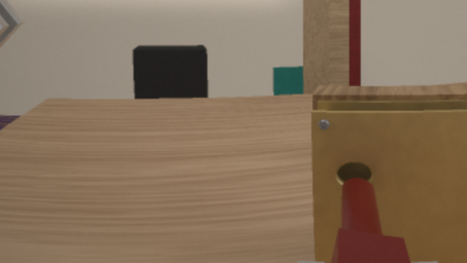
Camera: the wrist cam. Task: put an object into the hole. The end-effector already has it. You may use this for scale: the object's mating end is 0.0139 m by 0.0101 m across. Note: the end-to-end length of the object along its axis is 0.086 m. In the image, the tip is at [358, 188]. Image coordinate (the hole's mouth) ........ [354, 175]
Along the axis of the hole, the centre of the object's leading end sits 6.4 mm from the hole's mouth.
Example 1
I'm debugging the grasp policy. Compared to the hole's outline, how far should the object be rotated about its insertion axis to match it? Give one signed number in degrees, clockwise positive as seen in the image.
-11°

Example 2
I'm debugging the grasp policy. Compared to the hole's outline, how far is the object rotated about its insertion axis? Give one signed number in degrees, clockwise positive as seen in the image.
11°

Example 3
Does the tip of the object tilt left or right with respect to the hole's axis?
left

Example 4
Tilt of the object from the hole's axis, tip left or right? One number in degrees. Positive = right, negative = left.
-3

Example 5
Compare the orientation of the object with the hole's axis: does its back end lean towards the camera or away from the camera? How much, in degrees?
0°

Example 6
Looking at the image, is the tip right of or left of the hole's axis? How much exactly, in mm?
2.0 mm right

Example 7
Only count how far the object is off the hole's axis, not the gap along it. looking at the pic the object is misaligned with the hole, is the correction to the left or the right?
to the left

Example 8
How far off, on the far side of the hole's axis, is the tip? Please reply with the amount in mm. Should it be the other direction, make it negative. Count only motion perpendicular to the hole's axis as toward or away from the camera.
+3.7

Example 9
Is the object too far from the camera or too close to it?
Too far from the camera, by 3.7 mm.

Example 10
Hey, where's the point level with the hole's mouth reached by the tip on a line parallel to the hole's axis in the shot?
[358, 183]

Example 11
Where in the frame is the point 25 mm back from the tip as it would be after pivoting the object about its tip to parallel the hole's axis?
[356, 212]

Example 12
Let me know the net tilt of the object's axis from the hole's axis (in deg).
3
